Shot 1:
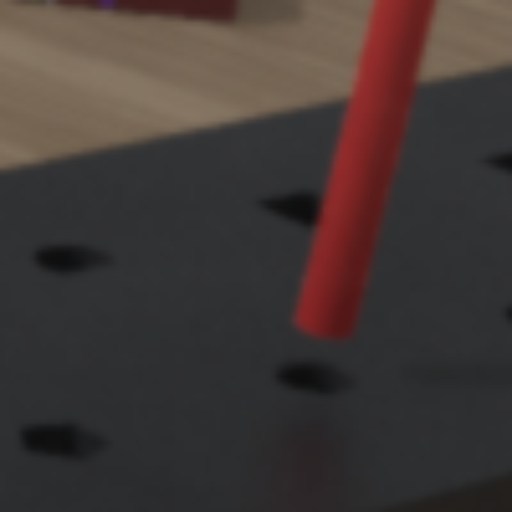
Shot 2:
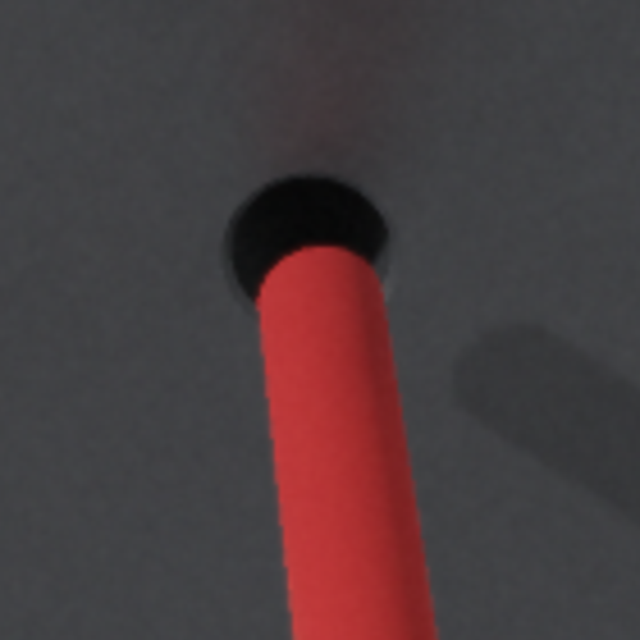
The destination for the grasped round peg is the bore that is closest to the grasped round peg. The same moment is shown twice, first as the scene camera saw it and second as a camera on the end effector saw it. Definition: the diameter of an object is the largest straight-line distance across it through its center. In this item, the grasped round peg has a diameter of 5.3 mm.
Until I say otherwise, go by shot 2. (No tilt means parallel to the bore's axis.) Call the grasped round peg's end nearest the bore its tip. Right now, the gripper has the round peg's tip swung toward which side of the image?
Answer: Left
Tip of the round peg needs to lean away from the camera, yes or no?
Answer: Yes
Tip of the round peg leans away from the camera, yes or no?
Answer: No
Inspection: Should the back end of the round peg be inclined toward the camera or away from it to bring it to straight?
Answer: The back end should be inclined 6° toward the camera.
